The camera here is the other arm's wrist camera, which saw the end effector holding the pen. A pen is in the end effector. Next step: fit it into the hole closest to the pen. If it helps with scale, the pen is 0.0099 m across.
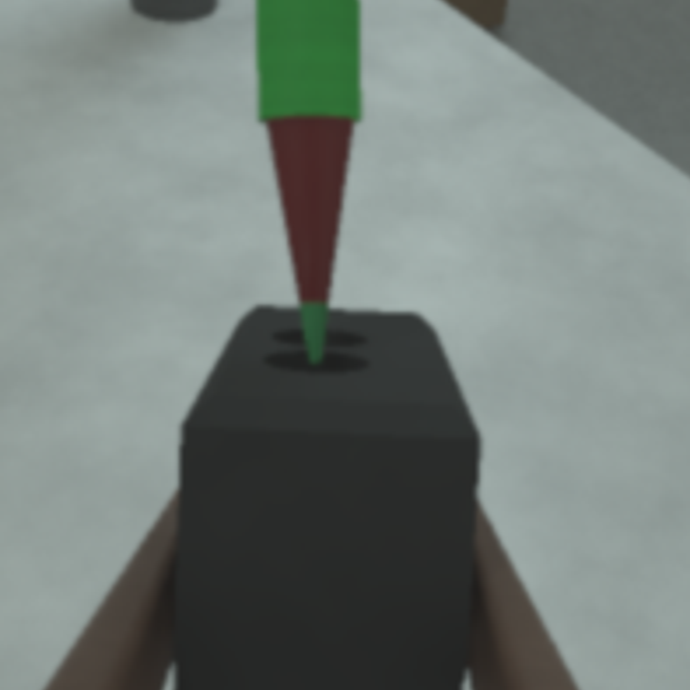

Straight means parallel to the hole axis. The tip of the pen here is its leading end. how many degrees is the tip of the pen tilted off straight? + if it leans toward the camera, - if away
+7°

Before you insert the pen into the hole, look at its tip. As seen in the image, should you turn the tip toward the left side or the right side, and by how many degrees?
The left side, 4 degrees

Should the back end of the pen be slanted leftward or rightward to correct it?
It should be slanted rightward.

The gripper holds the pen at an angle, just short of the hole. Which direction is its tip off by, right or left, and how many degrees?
Right, 4 degrees
